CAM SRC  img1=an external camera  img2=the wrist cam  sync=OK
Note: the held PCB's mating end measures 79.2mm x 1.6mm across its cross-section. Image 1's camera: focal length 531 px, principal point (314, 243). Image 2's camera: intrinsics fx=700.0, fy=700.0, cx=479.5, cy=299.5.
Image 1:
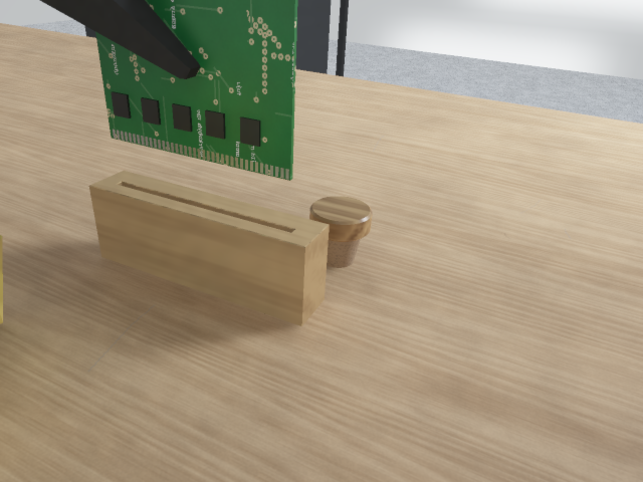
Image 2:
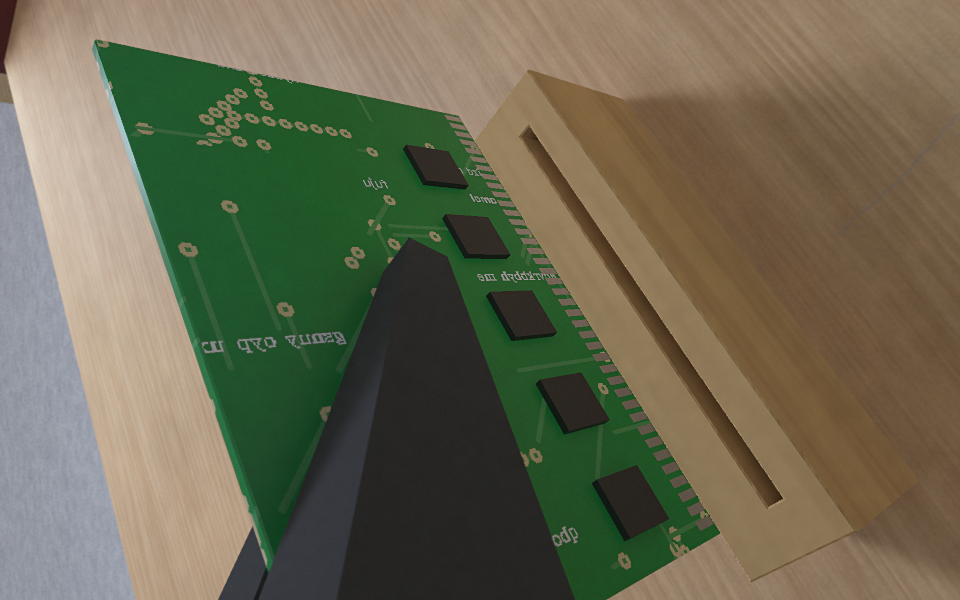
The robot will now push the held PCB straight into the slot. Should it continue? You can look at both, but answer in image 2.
Yes. It's lined up and straight, so slide it straight in.
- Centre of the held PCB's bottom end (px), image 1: (195, 157)
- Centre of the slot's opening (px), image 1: (199, 205)
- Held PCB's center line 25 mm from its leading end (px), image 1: (190, 87)
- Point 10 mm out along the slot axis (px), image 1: (198, 180)
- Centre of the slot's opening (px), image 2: (632, 292)
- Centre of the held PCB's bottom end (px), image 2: (567, 296)
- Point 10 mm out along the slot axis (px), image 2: (599, 293)
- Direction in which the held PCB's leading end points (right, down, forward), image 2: [0.70, -0.03, 0.71]
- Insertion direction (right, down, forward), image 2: [0.70, -0.03, 0.71]
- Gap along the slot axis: 19 mm
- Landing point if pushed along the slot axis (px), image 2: (634, 293)
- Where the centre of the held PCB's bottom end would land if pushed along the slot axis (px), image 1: (198, 204)
